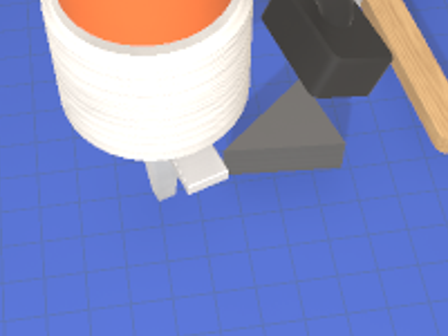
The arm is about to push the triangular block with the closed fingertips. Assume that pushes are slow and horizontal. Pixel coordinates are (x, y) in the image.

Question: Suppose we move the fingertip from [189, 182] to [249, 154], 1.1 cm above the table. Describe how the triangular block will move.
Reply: It slides along with almost no turn.
